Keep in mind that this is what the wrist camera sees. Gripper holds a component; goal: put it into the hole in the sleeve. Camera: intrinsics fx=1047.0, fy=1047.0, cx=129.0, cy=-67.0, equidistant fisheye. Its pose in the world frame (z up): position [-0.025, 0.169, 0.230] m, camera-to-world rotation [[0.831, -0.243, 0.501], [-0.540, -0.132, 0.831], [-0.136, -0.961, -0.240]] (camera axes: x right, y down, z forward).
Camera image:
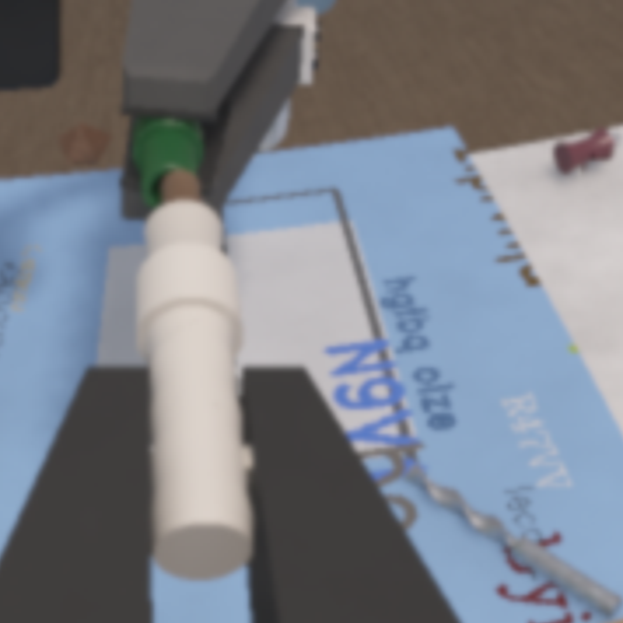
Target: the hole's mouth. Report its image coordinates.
(169, 191)
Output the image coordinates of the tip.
(180, 185)
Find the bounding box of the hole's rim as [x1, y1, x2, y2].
[150, 174, 189, 208]
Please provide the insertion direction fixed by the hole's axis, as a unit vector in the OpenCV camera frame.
[0.02, -0.21, 0.98]
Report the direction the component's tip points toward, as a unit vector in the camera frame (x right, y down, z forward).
[0.01, -0.30, 0.95]
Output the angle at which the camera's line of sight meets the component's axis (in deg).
31.3 degrees
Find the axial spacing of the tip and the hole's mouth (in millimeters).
4 mm
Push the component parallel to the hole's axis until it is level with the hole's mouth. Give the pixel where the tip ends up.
(179, 175)
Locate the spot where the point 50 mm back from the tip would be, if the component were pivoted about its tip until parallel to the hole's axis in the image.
(193, 379)
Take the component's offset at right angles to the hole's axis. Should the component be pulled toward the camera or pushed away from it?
pushed
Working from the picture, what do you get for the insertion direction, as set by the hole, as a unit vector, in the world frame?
[0.55, 0.83, -0.03]
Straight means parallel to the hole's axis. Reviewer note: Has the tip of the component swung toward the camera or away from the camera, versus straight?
The tip has swung 5.3° toward the camera.
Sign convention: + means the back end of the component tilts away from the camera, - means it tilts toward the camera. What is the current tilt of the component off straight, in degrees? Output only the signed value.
+5.3
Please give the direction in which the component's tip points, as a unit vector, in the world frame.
[0.56, 0.83, 0.06]
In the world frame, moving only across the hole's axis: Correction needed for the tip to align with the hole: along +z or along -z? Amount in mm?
-z, 3 mm
